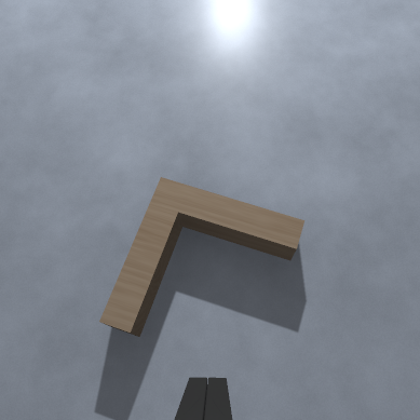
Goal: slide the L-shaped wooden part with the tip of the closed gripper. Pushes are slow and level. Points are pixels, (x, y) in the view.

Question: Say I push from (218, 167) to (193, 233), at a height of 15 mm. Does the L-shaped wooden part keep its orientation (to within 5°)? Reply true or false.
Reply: true
